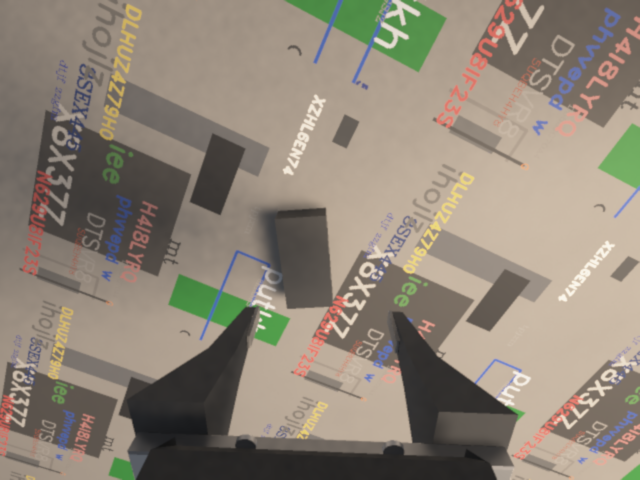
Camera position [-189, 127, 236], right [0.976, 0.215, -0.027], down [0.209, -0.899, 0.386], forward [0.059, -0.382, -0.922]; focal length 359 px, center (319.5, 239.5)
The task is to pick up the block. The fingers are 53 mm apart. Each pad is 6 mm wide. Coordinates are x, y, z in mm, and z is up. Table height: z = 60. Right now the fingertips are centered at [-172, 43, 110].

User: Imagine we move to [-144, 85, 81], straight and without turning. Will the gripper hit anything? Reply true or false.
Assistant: false
